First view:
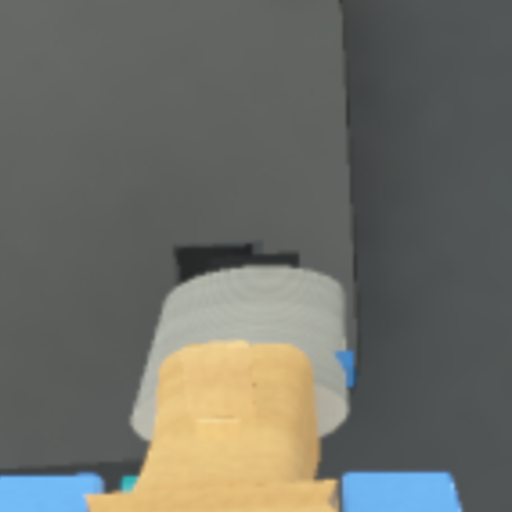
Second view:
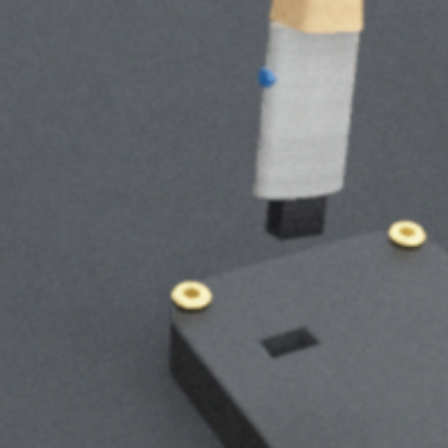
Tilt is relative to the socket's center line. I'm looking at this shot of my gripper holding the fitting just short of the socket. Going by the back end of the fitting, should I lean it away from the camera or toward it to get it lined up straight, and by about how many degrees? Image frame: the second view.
Toward the camera, 17°
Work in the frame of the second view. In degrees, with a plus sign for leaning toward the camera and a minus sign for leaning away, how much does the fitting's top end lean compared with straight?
-17°
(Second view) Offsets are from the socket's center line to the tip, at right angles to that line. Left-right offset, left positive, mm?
1.0 mm
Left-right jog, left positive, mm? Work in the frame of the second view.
-1.0 mm
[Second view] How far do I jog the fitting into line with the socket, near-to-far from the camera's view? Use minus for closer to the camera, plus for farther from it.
+1.7 mm
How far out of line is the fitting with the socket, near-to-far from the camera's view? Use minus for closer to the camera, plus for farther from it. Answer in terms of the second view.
-1.7 mm
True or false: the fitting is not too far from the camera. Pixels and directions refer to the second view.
True
